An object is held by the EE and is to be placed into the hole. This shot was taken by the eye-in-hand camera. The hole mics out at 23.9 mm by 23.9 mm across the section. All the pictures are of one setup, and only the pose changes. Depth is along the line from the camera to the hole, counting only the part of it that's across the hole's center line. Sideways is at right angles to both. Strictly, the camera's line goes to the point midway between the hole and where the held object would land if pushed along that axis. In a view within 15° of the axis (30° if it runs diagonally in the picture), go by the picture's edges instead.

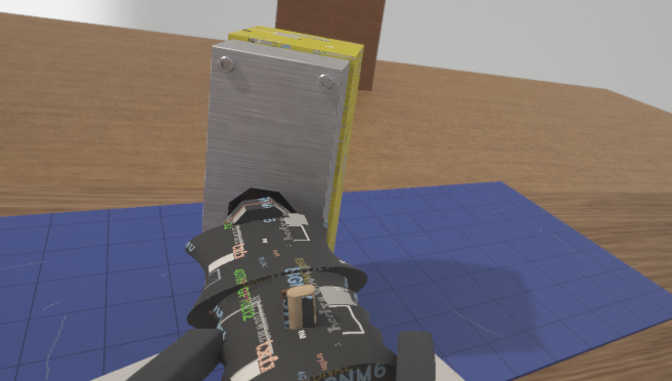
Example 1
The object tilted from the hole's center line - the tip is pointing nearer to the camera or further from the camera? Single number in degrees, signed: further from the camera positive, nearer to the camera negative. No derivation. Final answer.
17
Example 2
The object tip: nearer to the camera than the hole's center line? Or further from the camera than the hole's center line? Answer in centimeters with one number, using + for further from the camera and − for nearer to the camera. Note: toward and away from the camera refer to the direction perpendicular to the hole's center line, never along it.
0.0
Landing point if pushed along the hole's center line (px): [261, 220]
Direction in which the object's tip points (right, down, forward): [-0.46, -0.21, 0.86]

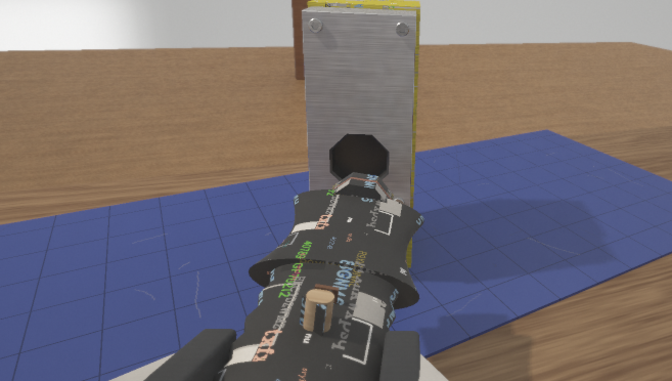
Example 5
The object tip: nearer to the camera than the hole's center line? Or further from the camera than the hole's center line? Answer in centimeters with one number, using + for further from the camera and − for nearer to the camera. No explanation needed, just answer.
0.3
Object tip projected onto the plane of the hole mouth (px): [368, 171]
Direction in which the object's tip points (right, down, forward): [0.02, -0.33, 0.94]

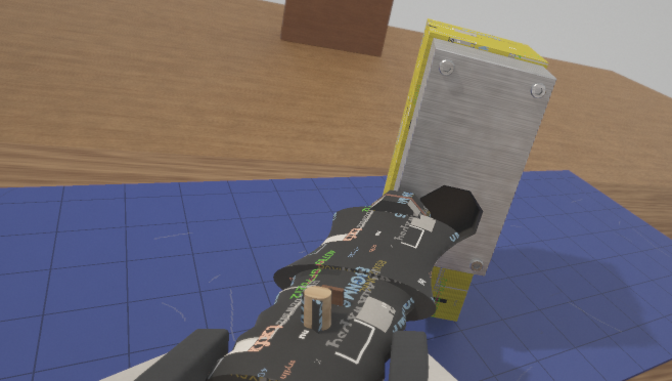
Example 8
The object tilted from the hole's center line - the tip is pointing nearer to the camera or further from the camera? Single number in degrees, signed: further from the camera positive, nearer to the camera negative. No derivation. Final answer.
8
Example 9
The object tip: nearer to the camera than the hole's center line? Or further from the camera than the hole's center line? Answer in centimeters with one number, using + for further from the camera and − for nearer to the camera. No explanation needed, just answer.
-0.2
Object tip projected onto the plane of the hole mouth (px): [401, 213]
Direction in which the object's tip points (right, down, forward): [0.20, -0.24, 0.95]

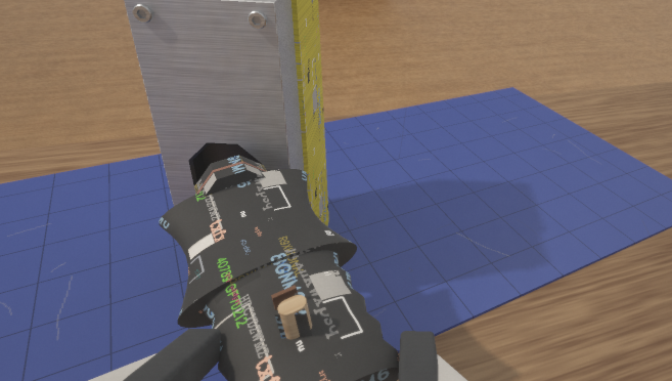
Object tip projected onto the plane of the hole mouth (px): [238, 175]
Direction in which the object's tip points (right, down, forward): [-0.53, -0.43, 0.73]

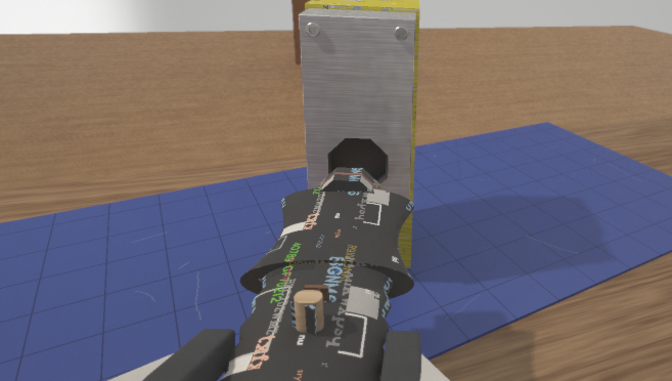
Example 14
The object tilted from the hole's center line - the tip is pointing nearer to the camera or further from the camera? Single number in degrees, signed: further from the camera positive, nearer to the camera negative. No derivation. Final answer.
0
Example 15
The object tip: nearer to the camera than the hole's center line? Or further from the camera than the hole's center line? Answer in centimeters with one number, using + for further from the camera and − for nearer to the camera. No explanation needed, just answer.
0.0
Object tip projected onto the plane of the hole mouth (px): [358, 166]
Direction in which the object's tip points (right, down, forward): [-0.03, -0.37, 0.93]

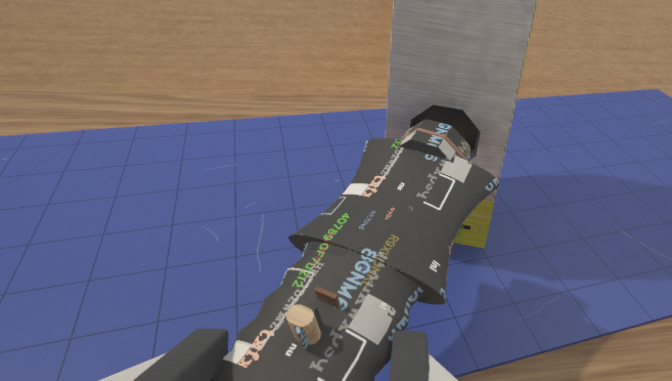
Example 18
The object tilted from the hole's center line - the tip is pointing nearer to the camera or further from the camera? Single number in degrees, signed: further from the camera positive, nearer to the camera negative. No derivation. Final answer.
-15
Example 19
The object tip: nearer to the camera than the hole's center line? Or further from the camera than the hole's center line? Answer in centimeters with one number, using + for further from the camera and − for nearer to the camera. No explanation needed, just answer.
-0.3
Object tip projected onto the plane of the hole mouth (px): [444, 130]
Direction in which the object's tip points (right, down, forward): [0.41, -0.61, 0.68]

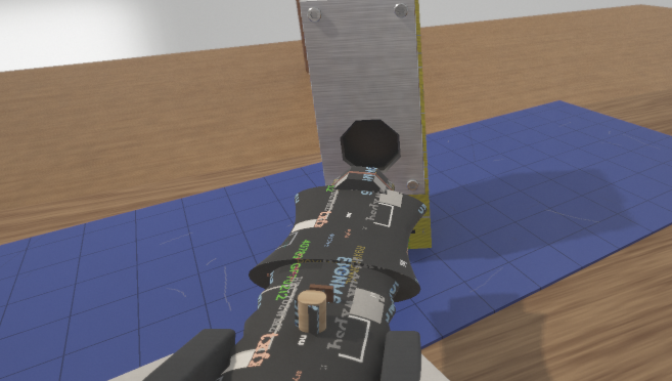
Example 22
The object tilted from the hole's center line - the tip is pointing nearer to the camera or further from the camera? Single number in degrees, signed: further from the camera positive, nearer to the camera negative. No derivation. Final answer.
-1
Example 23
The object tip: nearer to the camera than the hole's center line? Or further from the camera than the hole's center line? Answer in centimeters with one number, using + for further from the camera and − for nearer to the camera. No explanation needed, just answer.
0.6
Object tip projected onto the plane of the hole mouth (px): [371, 160]
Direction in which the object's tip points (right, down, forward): [0.03, -0.37, 0.93]

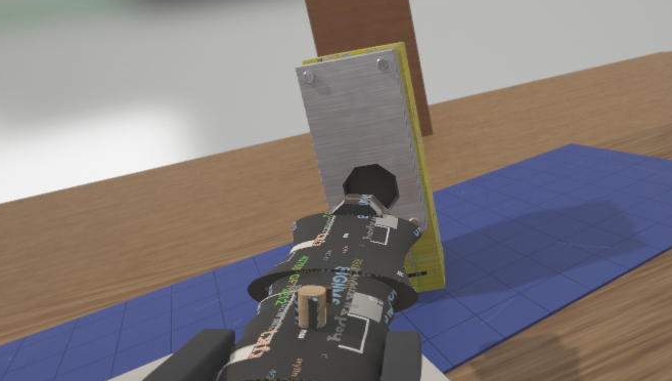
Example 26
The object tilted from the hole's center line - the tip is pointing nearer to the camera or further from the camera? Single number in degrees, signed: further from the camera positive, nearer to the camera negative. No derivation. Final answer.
0
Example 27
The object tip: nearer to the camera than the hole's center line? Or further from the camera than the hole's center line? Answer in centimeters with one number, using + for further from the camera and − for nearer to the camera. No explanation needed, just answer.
-0.2
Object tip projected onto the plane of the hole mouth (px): [373, 187]
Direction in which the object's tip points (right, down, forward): [0.01, -0.22, 0.98]
